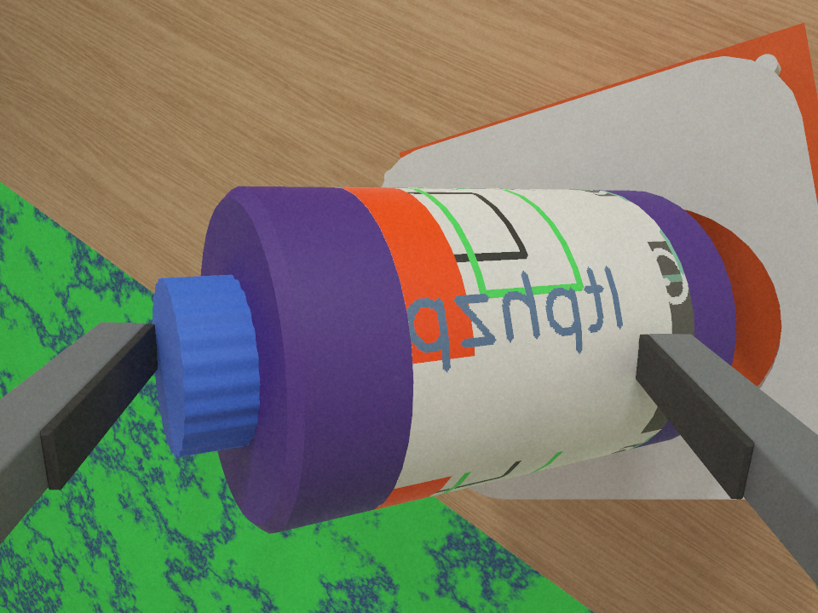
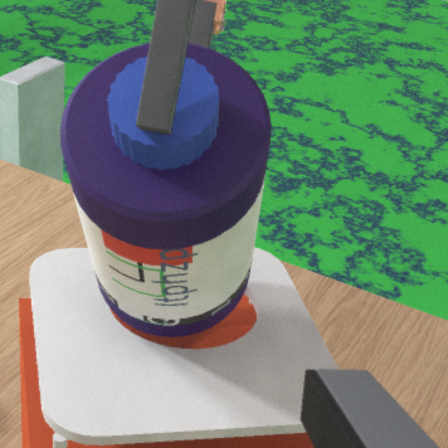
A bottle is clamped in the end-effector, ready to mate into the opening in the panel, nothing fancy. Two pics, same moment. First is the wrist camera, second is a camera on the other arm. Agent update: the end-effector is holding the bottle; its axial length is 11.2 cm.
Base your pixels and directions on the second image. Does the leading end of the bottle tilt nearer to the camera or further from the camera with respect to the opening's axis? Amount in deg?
32 degrees further
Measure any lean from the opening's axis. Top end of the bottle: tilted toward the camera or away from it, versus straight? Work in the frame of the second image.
Toward
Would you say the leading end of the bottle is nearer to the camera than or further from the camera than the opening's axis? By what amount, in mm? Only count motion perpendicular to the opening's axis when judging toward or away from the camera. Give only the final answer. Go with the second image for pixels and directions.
1.7 mm nearer
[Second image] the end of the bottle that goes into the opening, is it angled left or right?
right
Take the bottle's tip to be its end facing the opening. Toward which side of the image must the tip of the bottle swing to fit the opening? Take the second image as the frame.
Left
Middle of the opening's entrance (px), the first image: (648, 322)
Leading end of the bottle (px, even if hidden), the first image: (629, 316)
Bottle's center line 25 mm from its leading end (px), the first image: (553, 325)
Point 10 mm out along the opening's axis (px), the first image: (641, 332)
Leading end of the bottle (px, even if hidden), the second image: (172, 266)
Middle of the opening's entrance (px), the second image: (183, 301)
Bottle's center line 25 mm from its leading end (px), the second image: (171, 239)
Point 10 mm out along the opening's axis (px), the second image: (185, 281)
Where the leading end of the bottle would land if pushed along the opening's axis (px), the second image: (168, 301)
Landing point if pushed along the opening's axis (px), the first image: (643, 300)
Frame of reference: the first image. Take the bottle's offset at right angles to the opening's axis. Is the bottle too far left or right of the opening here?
left
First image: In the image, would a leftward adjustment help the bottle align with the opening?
No
